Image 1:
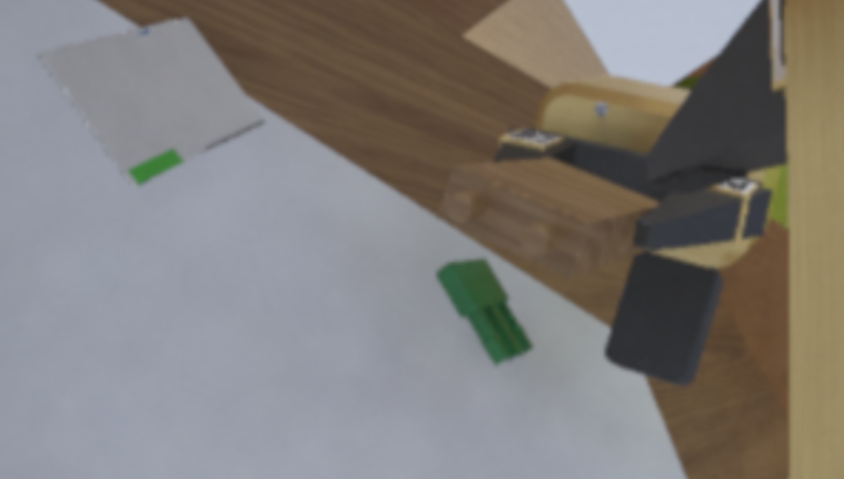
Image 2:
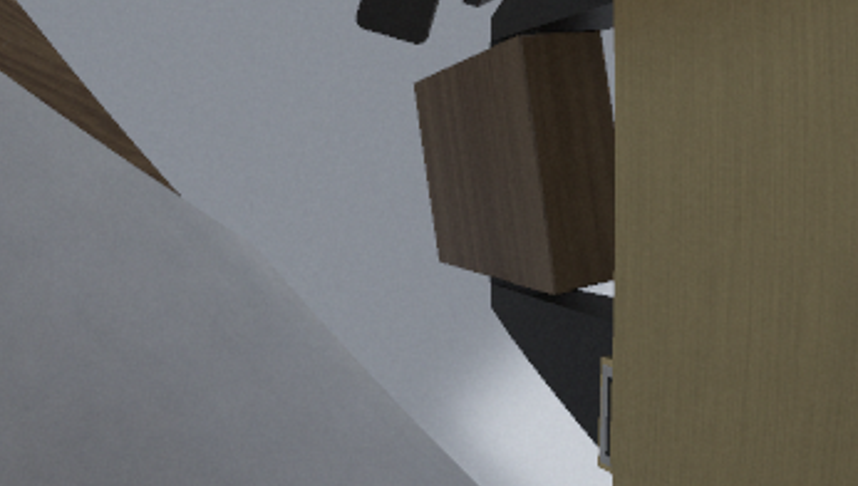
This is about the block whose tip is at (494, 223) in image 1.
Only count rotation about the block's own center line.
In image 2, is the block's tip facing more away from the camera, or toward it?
Away
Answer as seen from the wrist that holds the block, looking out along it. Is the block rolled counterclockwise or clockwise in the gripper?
Counterclockwise
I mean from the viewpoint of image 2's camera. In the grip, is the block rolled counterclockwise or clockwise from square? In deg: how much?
8° counterclockwise
